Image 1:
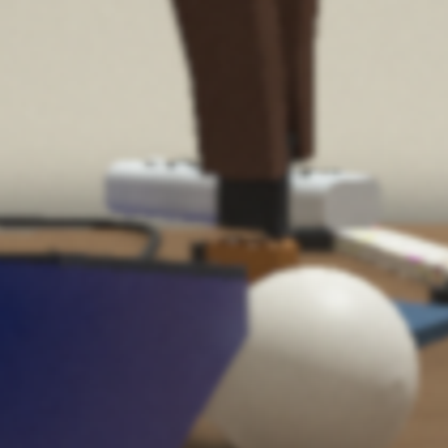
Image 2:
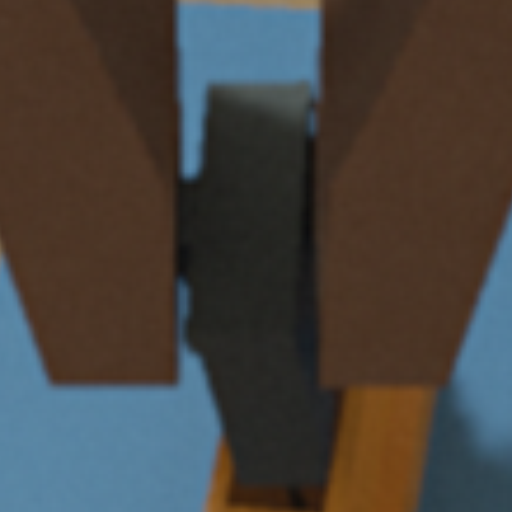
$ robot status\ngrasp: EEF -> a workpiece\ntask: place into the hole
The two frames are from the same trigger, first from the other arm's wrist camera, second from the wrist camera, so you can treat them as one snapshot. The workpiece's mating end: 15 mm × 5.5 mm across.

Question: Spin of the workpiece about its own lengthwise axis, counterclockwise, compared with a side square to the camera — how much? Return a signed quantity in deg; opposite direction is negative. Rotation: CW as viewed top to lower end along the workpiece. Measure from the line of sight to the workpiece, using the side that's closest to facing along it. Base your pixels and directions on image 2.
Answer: -16
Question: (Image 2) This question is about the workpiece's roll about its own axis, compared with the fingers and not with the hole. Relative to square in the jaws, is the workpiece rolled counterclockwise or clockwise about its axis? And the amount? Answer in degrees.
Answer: 4° clockwise
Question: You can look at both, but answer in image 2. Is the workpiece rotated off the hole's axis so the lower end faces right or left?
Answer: left
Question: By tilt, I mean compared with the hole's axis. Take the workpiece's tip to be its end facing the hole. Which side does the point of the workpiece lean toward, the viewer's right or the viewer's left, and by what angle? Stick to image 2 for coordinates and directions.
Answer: The viewer's left, 2°
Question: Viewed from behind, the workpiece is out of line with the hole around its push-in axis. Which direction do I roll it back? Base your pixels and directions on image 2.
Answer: Clockwise
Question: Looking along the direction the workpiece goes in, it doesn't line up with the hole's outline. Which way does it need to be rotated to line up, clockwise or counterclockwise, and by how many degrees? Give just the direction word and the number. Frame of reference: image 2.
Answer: clockwise 7
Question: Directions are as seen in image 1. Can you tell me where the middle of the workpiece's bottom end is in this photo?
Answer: (252, 230)
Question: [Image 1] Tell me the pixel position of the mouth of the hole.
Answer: (252, 241)
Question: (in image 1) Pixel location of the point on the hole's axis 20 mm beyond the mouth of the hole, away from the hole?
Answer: (253, 146)
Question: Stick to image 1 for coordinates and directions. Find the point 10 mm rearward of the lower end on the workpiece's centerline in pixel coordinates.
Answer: (253, 183)
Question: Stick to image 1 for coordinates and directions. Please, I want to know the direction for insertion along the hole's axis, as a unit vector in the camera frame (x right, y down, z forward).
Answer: [-0.02, 0.98, 0.18]
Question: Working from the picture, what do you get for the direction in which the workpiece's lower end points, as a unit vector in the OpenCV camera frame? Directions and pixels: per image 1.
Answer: [-0.03, 0.98, 0.21]
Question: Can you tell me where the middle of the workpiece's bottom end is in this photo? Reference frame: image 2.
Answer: (291, 378)
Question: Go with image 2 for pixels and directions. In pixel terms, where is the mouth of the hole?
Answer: (296, 396)
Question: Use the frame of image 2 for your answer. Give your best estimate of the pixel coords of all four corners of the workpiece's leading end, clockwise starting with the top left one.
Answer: (255, 273), (341, 273), (329, 488), (239, 487)
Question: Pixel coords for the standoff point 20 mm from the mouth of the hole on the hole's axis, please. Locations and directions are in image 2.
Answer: (245, 239)
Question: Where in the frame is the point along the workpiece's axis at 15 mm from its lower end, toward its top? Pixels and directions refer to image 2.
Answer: (261, 255)
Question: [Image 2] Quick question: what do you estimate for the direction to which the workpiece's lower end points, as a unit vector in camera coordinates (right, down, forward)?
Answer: [0.13, 0.53, 0.84]
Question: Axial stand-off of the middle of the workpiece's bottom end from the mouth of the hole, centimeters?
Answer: 0.24 cm
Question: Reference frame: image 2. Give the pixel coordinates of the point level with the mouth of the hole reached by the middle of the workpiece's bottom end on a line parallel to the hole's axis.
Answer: (296, 394)
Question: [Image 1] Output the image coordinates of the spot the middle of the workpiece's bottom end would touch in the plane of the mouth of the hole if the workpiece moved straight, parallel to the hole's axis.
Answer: (252, 241)
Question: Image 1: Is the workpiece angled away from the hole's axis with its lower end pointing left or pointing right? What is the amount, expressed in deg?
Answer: 0°
